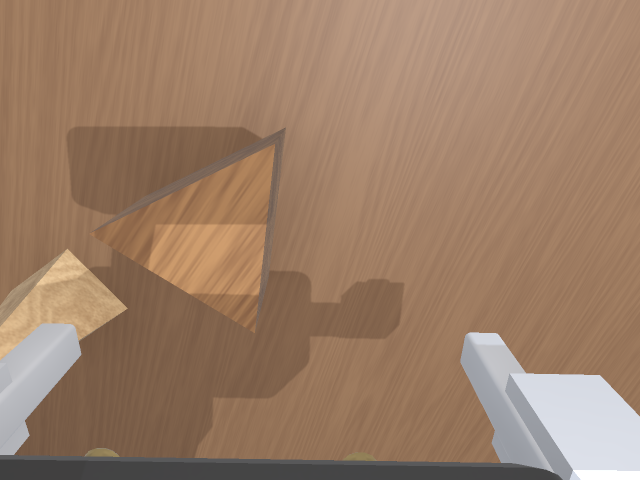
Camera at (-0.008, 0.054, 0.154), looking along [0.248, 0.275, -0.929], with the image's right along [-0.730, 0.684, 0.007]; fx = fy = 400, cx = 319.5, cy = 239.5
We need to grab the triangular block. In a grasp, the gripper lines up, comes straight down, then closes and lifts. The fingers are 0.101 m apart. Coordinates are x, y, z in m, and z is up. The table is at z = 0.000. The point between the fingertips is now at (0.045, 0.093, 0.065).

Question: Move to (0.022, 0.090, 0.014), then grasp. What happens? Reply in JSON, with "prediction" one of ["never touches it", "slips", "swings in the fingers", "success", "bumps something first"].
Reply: {"prediction": "bumps something first"}

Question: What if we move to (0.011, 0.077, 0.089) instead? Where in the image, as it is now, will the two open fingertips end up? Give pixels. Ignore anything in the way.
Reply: (39, 251) and (602, 265)

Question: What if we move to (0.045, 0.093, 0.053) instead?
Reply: (103, 313) and (447, 321)

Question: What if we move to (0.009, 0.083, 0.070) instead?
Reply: (122, 230) and (568, 241)
